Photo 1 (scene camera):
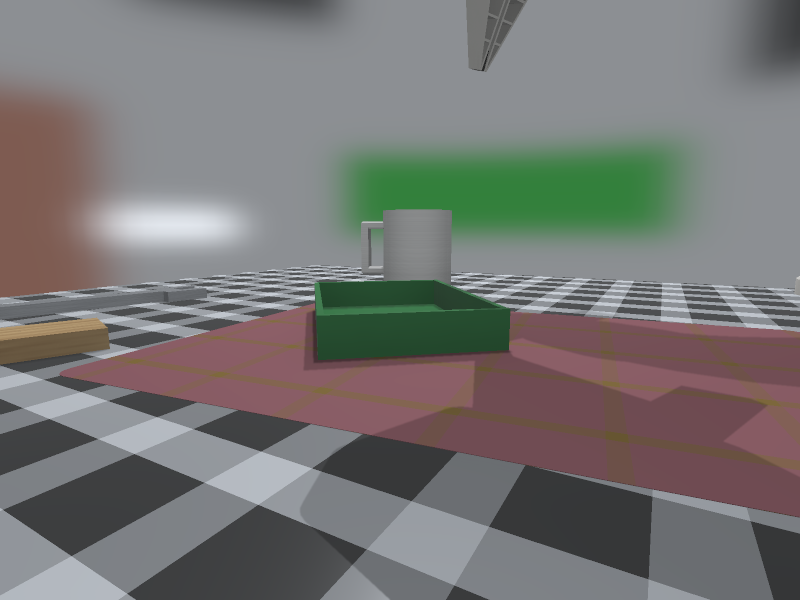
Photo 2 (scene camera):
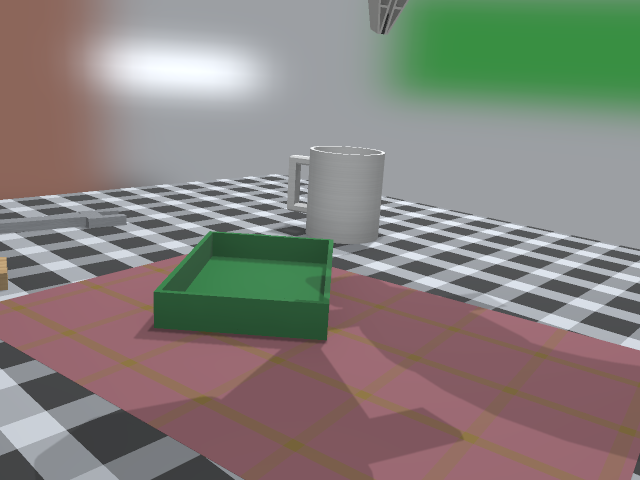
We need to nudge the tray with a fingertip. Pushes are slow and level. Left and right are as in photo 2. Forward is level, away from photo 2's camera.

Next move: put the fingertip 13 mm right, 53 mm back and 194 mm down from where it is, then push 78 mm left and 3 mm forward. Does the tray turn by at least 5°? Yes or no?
No
